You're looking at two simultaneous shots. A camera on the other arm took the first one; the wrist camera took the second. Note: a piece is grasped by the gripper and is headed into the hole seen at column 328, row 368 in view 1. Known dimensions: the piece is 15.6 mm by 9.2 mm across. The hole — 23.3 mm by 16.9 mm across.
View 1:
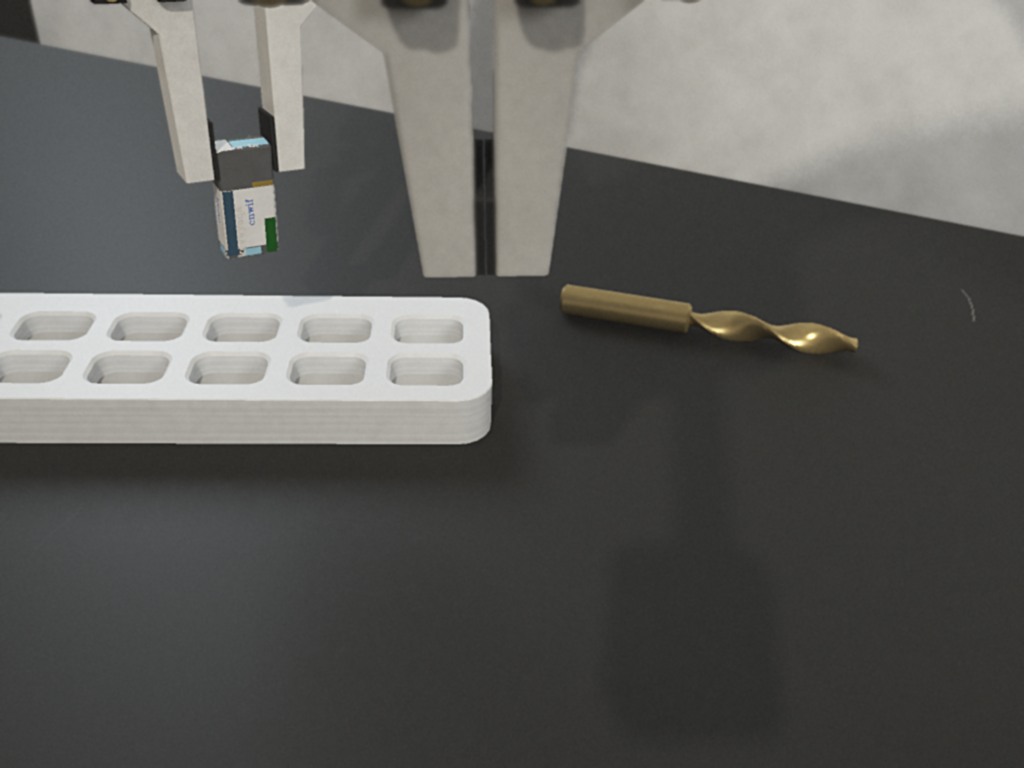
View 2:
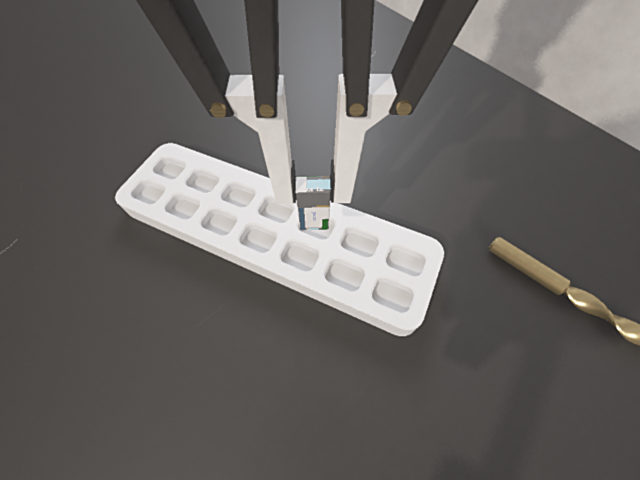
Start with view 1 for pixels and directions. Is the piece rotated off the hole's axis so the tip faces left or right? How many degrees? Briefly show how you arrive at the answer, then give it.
Tip at (249, 249)
30 mm back along its center line: (240, 151)
If it were straight, that would be at (236, 152)
The difference has a component of 3.7 px right
At about 3.67 px/mm, that's 3.7 / 3.67 = 1.0 mm
Its top leans asin(1.0 / 30) = 2° that way, so its tip points left
So: 2 degrees left
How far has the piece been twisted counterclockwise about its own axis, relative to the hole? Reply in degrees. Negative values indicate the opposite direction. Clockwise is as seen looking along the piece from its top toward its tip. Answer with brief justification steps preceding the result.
Across its tip, its midline runs from (224, 253) to (273, 245)
Matched to the hole, that would run from (224, 248) to (274, 250)
So it's rolled about 27° counterclockwise
So: 27
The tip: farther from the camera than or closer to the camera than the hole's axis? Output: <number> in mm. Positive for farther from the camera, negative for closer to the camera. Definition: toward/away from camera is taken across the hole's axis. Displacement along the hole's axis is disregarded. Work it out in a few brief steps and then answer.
View 1: tip at (249, 249), hole at (328, 368)
View 2: tip at (314, 222), hole at (344, 273)
Let g be the gap along the axis, d the offset away from view 1's camera, and s the offset to the right in view 1
s ≈ -19.8 mm
In view 1 it looks 37.0 mm out along the axis: 0.84 g + 0.54 d + 0.02 s = 37.0
In view 2 it looks 24.9 mm out along the axis: 0.38 g + 0.92 d - 0.11 s = 24.9
Solving: g = 39.0 mm, d = 8.6 mm
So: 8.6
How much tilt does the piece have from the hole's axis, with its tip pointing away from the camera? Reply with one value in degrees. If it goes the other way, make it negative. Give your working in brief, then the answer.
Tip at (249, 249)
30 mm back along its center line: (240, 151)
If it were straight, that would be at (236, 152)
The difference has a component of 0.4 px farther from the camera
At about 1.3 px/mm, that's 0.4 / 1.3 = 0.3 mm
Its top leans asin(0.3 / 30) = 1° that way, so its tip points closer to the camera
So: -1
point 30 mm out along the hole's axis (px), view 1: (321, 284)
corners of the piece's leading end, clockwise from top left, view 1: (220, 247), (269, 239), (278, 251), (228, 259)
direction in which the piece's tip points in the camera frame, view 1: [-0.06, 0.83, 0.55]
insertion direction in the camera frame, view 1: [-0.03, 0.82, 0.57]
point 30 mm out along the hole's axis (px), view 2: (346, 252)
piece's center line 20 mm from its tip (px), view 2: (313, 200)
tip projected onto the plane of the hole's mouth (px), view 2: (316, 255)
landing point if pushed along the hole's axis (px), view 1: (263, 359)
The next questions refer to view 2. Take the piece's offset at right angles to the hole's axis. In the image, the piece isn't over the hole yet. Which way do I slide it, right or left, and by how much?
Right, 17.3 mm
